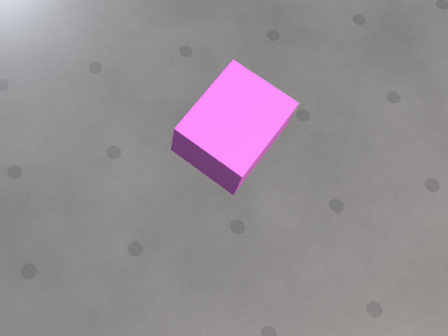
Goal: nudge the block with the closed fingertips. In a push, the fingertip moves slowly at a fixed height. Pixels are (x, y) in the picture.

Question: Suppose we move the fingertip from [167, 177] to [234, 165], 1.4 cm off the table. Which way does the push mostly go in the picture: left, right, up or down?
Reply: right

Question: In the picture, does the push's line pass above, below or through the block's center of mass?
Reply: Below it

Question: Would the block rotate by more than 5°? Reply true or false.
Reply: true
